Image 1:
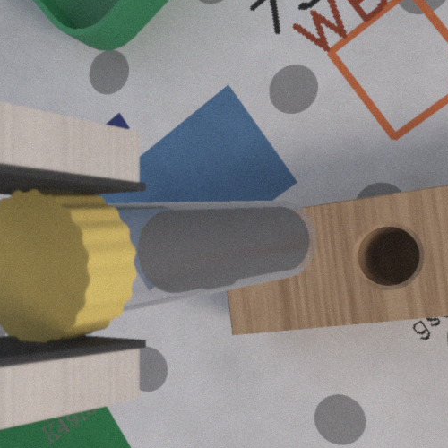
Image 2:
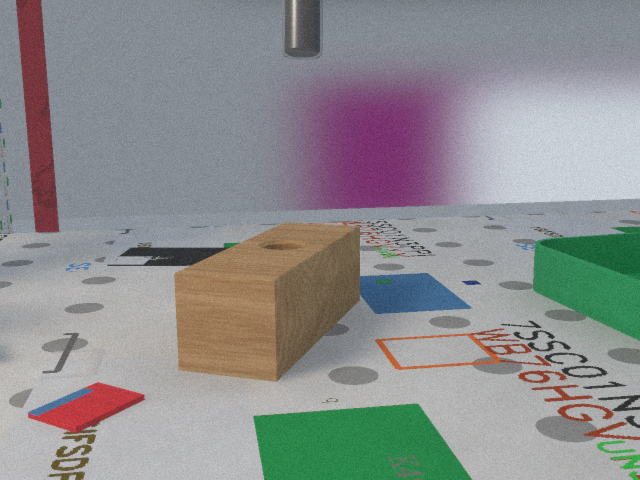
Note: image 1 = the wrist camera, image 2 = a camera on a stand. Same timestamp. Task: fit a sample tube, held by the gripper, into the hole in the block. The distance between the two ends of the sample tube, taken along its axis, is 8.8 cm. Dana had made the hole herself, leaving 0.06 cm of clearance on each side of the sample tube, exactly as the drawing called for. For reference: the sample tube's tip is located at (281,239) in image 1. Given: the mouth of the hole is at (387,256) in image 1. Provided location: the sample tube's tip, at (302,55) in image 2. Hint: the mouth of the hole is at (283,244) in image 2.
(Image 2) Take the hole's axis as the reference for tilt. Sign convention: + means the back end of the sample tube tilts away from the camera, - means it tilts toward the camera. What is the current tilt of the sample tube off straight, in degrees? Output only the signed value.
+12
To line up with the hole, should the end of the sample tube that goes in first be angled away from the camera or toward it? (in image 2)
away
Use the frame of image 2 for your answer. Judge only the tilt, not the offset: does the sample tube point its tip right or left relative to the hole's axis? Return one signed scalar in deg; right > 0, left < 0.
-1
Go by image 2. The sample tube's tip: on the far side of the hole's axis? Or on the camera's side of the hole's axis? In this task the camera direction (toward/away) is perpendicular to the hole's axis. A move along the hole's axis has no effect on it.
far side
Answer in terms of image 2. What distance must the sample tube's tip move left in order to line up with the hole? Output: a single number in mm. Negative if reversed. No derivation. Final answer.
9.9
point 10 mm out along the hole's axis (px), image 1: (384,255)
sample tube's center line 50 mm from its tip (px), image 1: (168,252)
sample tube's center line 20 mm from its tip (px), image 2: (302,11)
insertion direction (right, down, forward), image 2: [0.01, 0.98, 0.19]
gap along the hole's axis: 85.3 mm
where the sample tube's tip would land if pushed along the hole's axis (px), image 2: (304,239)
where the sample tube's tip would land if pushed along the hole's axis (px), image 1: (340,247)
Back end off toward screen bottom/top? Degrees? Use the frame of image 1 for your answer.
Toward screen bottom, 4°
